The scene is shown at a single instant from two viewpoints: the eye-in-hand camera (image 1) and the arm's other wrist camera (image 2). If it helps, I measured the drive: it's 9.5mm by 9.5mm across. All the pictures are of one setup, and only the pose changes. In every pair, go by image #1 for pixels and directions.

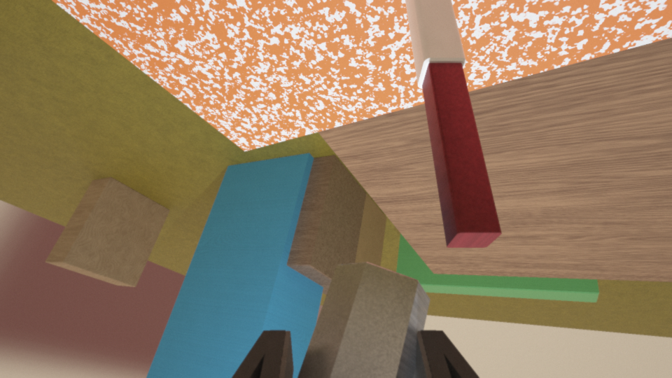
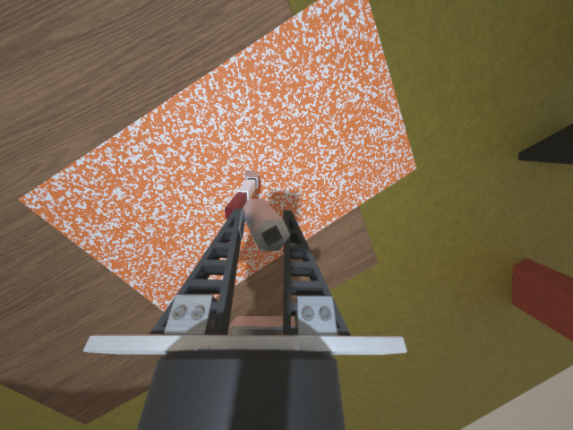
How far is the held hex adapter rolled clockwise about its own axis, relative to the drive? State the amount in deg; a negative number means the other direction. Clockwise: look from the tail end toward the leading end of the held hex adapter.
-25.2

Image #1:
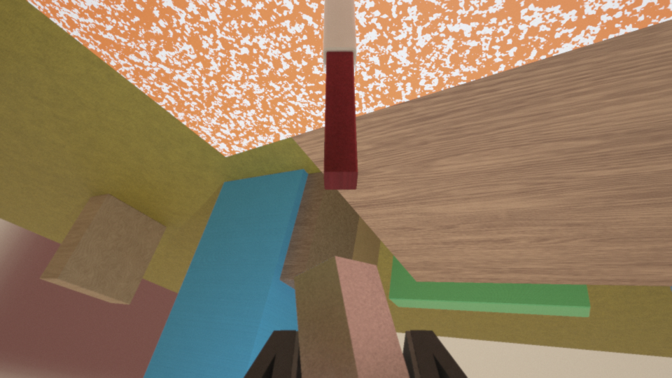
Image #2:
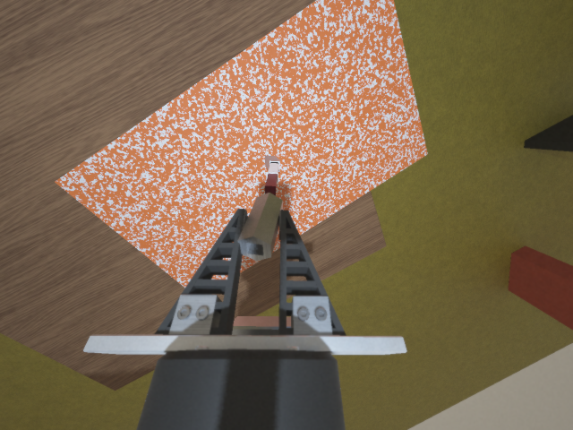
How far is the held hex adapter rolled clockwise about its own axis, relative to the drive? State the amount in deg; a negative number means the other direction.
0.0
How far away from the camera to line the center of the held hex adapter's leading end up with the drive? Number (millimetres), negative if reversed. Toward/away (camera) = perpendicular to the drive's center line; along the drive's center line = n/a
1

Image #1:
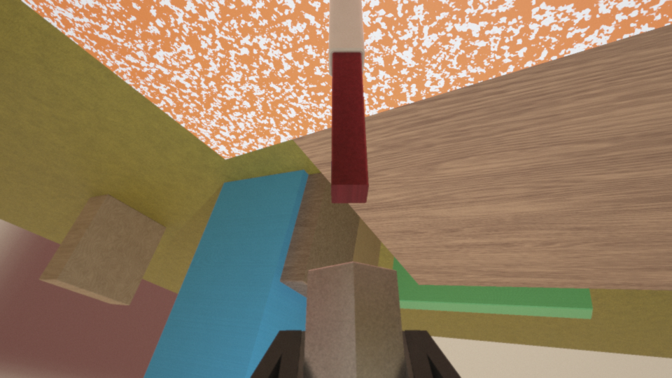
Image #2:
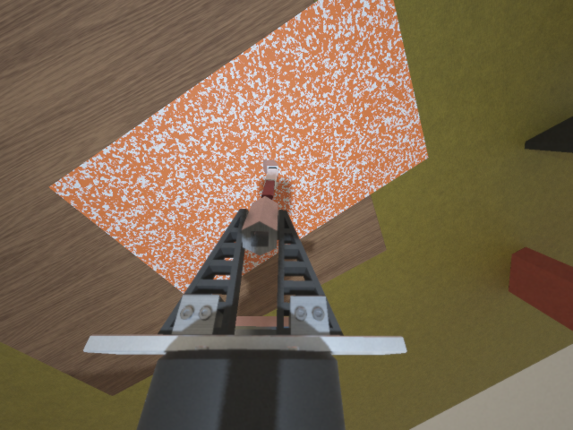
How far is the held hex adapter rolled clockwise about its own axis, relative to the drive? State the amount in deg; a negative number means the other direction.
0.0
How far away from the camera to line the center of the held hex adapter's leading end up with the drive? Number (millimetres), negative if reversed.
0
